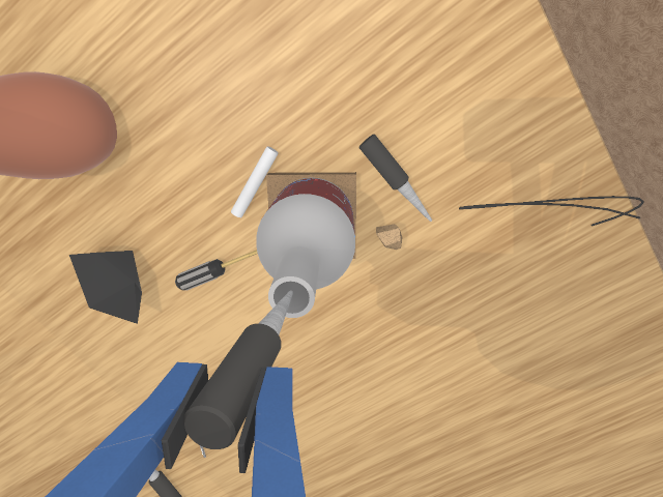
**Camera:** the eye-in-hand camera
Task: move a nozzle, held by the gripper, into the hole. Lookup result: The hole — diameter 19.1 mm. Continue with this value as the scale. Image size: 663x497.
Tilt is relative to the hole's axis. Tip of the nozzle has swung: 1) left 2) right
2

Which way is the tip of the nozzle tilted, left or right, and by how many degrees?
Right, 8 degrees

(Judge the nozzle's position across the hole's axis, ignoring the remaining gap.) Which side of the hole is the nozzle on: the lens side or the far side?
the lens side

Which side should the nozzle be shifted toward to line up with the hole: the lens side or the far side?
the far side

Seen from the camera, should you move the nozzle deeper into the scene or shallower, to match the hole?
Deeper

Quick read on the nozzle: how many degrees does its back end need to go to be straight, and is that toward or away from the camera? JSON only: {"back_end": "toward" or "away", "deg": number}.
{"back_end": "toward", "deg": 3}
